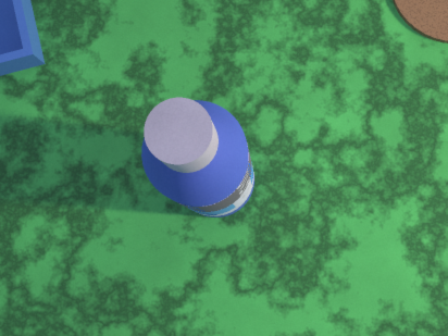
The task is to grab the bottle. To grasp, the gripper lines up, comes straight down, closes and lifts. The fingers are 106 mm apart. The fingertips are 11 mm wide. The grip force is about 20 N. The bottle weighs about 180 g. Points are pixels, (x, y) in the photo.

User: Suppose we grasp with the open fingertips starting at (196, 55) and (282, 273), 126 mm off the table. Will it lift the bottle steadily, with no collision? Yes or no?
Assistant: No
